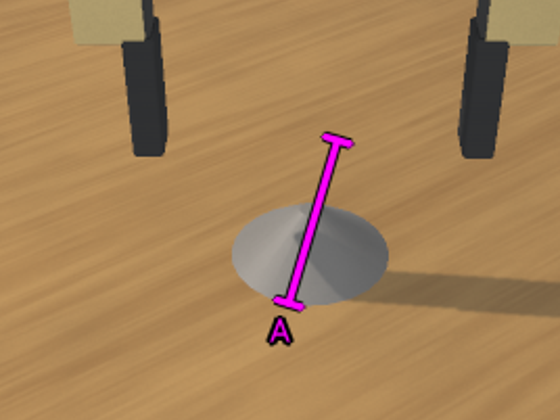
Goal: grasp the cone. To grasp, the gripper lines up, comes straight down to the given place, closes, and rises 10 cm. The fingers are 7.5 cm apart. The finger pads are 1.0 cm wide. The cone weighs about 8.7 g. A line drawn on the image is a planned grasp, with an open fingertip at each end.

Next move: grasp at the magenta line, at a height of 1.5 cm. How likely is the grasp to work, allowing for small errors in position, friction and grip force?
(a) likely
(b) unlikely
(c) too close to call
b
